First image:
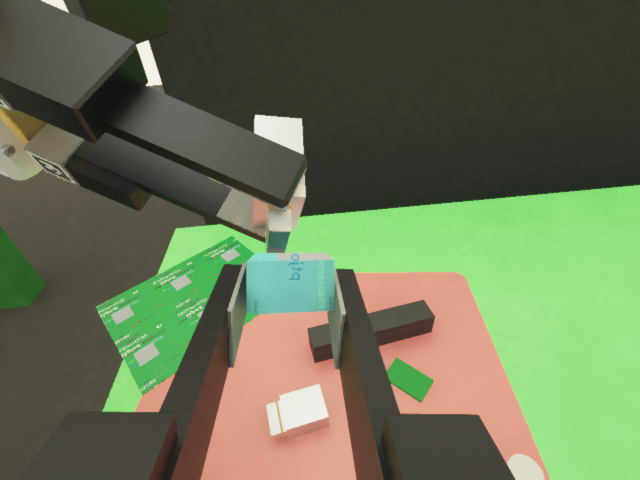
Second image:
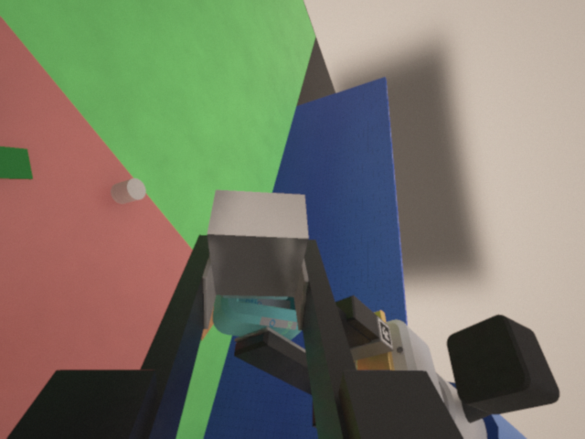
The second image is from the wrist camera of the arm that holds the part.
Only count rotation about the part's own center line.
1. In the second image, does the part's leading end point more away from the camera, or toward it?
Away
